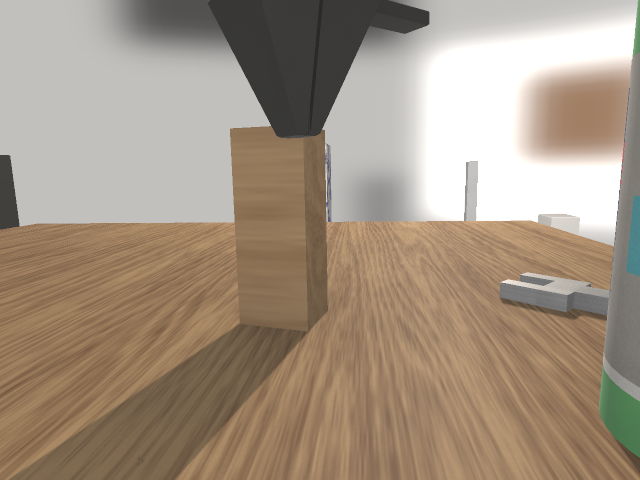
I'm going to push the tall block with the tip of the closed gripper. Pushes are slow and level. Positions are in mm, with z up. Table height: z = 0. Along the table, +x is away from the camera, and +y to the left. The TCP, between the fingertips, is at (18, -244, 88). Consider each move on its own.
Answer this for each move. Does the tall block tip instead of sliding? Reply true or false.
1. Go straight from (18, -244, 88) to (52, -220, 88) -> true
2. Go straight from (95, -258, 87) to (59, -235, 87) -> true
